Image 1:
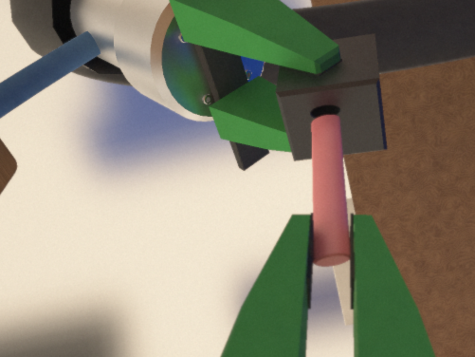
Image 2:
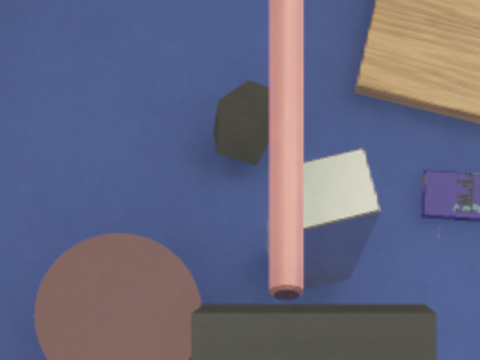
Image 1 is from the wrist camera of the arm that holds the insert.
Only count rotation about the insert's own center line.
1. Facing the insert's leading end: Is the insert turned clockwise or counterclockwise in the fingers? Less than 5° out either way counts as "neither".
clockwise
